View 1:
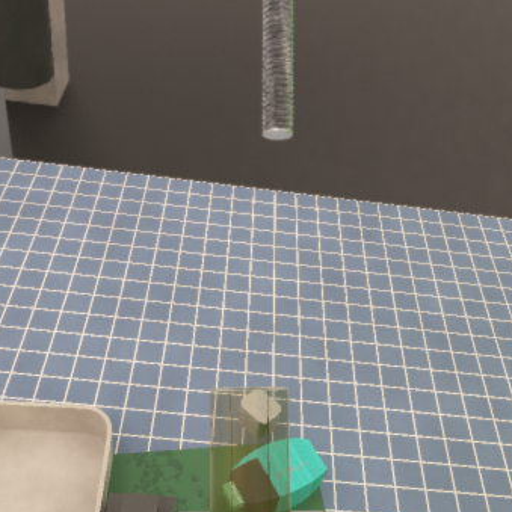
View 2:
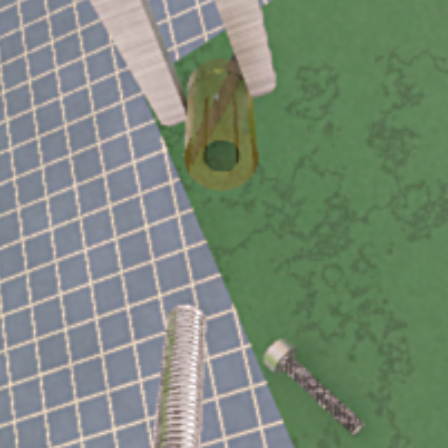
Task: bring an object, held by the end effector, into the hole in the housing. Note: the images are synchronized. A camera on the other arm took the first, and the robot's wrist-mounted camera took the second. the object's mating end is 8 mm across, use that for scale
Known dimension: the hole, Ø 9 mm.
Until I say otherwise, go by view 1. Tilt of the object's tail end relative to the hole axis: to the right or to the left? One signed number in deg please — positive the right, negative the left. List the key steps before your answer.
Tip at [277, 135]
30 mm back along its center line: [277, 21]
If it were straight, that would be at [275, 22]
The difference has a component of 2.4 px to the right
At about 3.9 px/mm, that's 2.4 / 3.9 = 0.6 mm
Its tail end leans asin(0.6 / 30) = 1° that way, so its tip points to the left
Answer: 1
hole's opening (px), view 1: [249, 388]
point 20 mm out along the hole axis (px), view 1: [248, 305]
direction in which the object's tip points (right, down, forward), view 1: [-0.01, 0.99, -0.12]
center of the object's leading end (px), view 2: [186, 320]
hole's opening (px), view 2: [221, 157]
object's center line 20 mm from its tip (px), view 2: [180, 388]
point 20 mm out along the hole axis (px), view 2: [221, 197]
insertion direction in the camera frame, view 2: [0.02, -0.40, 0.92]
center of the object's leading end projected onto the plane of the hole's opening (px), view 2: [192, 169]
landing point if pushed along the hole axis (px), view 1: [282, 388]
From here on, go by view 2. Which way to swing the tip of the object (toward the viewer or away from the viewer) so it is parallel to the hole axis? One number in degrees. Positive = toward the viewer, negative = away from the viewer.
0
